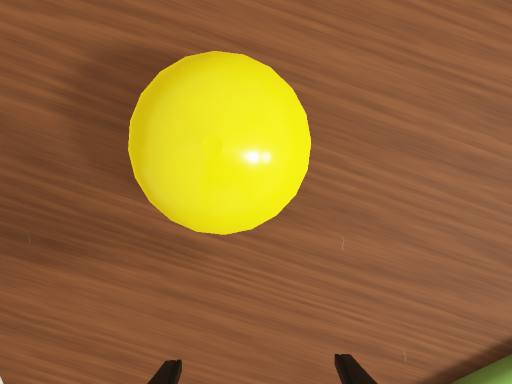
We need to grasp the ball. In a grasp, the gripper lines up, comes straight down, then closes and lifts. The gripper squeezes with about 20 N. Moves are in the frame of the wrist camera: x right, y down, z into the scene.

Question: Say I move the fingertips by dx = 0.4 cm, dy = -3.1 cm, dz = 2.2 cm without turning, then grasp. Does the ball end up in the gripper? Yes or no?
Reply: No

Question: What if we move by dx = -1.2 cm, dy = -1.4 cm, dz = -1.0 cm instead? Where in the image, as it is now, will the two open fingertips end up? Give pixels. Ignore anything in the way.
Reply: [137, 334] and [303, 328]
